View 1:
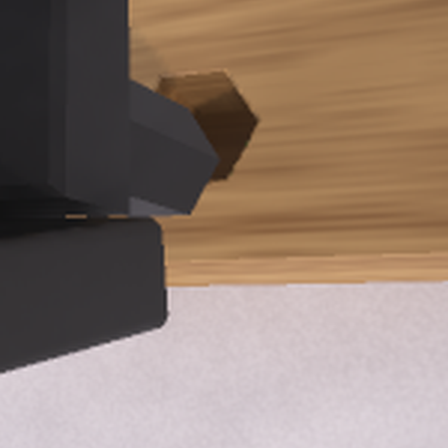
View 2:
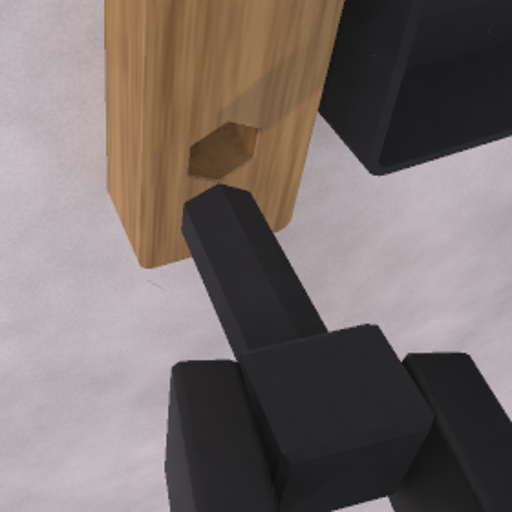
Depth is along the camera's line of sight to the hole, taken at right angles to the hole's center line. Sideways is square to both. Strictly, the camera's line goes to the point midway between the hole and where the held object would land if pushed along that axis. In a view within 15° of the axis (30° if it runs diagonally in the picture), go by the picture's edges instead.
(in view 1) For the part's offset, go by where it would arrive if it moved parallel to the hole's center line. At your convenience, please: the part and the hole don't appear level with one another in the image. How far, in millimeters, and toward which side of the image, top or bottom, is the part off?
Toward the bottom, 7.6 mm

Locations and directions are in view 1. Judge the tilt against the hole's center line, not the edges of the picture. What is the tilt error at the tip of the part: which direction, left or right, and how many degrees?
Right, 3°

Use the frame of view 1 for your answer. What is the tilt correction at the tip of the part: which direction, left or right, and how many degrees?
Left, 3°

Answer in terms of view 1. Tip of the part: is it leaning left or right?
Right.

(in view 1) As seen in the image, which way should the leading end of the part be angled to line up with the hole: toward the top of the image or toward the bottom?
bottom

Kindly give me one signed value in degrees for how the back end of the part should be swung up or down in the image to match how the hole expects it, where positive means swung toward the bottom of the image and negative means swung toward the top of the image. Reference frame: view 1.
-4°

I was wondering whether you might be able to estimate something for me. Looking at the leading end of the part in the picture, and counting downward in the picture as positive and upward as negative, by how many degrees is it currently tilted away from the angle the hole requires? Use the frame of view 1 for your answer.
-4°
